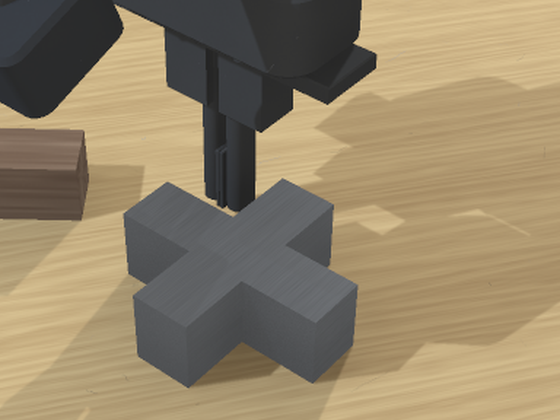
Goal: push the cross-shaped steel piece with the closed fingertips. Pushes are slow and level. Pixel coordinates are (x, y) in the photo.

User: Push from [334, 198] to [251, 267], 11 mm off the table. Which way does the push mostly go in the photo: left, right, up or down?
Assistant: left

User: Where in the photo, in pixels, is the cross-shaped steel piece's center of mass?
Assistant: [237, 279]

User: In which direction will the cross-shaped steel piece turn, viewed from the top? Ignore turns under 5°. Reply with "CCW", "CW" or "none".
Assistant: none
